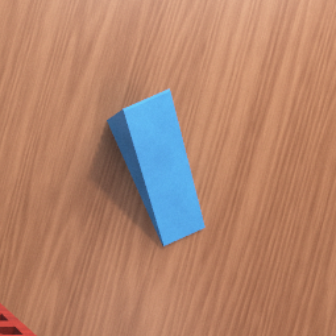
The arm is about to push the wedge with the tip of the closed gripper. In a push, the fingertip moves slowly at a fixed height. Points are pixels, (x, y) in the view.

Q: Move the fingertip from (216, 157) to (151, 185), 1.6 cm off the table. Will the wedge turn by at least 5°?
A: Yes
